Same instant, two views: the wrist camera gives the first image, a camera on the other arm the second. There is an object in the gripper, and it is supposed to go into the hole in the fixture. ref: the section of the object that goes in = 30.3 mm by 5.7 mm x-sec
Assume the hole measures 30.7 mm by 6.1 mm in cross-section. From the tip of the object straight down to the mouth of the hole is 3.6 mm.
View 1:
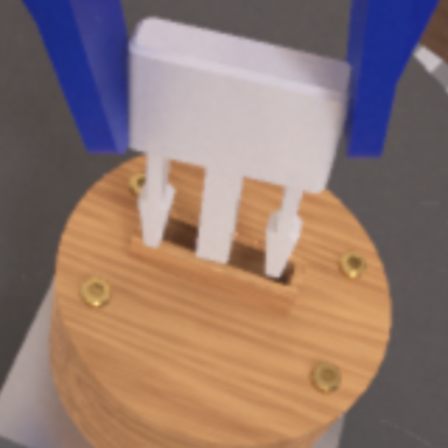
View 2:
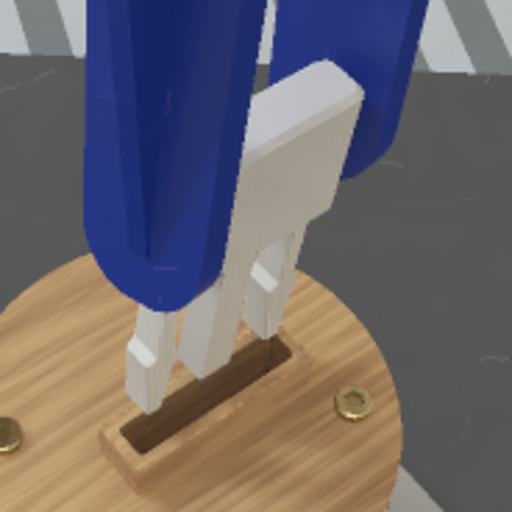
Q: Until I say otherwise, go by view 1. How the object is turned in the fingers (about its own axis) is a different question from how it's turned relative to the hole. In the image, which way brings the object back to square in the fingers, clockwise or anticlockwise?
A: anticlockwise

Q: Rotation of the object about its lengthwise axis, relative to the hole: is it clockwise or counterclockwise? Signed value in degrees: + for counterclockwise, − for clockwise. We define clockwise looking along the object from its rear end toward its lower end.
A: 3

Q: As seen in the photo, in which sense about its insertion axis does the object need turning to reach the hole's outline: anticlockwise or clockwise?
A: clockwise

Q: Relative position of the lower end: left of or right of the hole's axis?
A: Left

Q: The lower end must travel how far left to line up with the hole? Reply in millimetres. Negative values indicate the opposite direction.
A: -1.3

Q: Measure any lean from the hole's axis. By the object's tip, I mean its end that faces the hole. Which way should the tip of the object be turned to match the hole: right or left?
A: Left

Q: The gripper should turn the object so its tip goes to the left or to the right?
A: So the tip goes to the left.

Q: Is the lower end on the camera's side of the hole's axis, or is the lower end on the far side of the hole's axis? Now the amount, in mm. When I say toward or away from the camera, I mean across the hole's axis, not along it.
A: Camera's side, 3.3 mm

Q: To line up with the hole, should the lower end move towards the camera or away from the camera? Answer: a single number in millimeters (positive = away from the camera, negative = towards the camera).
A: 3.3
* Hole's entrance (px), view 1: [221, 249]
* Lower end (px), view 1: [214, 249]
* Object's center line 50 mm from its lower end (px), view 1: [241, 64]
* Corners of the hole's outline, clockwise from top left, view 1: [155, 210], [296, 263], [289, 287], [145, 233]
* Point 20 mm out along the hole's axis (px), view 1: [245, 192]
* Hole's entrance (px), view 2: [207, 391]
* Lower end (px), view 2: [202, 360]
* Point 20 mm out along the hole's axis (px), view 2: [212, 322]
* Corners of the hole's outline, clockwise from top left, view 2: [117, 429], [271, 329], [295, 355], [140, 457]
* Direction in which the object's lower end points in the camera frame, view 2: [-0.14, 0.52, 0.84]
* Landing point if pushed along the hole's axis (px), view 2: [201, 372]
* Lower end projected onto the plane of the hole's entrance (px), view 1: [210, 259]
